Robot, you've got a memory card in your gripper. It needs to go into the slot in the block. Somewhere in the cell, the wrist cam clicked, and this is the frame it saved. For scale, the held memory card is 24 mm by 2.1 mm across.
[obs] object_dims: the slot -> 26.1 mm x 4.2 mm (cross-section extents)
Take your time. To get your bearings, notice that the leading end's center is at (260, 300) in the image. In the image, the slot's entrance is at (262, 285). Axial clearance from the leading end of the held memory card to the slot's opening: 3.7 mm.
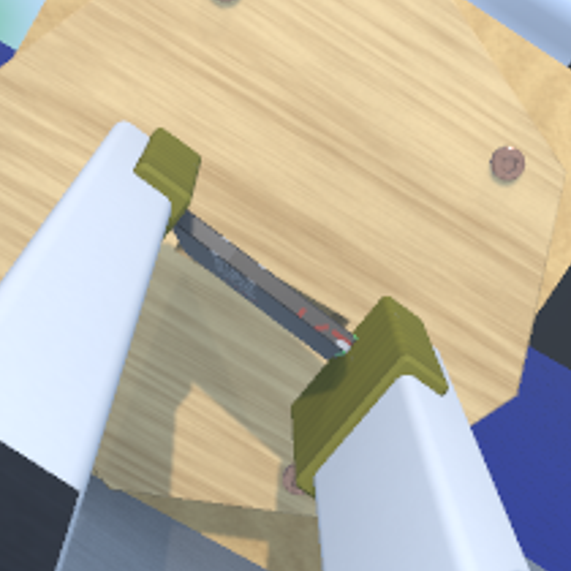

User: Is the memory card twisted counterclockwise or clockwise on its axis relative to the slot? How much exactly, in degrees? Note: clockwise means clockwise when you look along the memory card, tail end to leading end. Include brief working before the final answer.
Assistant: Across its leading end, its midline runs from (189, 246) to (331, 354)
Matched to the slot, that would run from (184, 254) to (336, 346)
So it's rolled about 6° clockwise
So: 6° clockwise

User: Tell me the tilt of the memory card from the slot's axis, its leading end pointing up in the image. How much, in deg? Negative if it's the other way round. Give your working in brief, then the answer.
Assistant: Leading end at (260, 300)
30 mm back along its center line: (261, 279)
If it were straight, that would be at (260, 371)
The difference has a component of 88.2 px up in the image
At about 8.93 px/mm, that's 88.2 / 8.93 = 9.9 mm
Its tail end leans asin(9.9 / 30) = 19° that way, so its leading end points down in the image
So: -19

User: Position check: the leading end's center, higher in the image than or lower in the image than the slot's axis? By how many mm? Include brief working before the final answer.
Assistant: Leading end at (260, 300), slot at (262, 285)
Gap along the axis ≈ 3.7 mm
Pushed straight in, it lands at (260, 293)
Its miss has a component of 7.4 px down in the image
Scale that way ≈ 7.02 px/mm
Offset = 7.4 / 7.02 = 1.1 mm
So: 1.1 mm lower

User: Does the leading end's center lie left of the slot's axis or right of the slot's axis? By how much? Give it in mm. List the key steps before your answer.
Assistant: Leading end at (260, 300), slot at (262, 285)
Gap along the axis ≈ 3.7 mm
Pushed straight in, it lands at (260, 293)
Its miss has a component of 2.6 px left
Scale that way ≈ 7.24 px/mm
Offset = 2.6 / 7.24 = 0.4 mm
So: 0.4 mm left
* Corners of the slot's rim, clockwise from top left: (189, 224), (350, 320), (334, 345), (173, 250)
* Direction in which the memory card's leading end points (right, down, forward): [-0.04, 0.11, 0.99]
